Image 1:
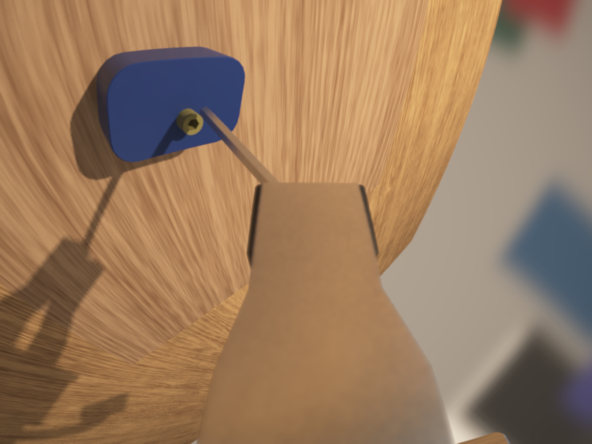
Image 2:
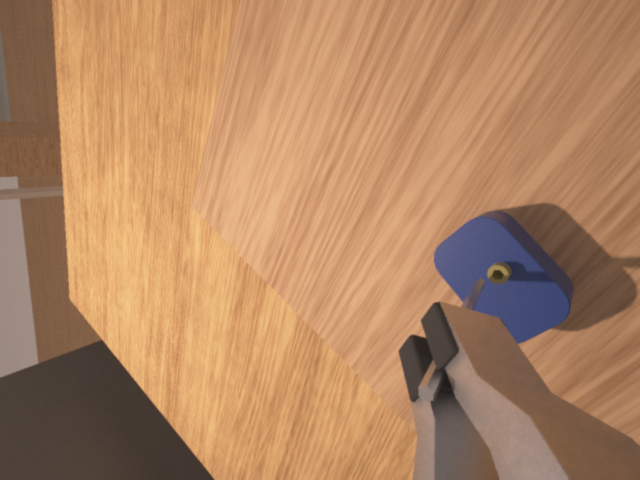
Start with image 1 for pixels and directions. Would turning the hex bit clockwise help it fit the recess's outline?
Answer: Yes.
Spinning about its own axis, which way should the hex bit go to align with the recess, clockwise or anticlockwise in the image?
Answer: It should go clockwise.
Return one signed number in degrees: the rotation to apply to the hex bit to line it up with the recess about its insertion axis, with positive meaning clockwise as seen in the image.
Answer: 16
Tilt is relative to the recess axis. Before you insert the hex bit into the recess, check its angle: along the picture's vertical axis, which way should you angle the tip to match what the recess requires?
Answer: Down
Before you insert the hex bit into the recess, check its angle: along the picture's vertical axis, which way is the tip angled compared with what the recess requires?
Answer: Up
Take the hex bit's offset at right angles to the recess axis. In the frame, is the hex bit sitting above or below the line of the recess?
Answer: Above
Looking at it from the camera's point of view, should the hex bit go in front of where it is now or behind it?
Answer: behind
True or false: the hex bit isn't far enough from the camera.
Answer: True
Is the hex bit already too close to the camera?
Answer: Yes
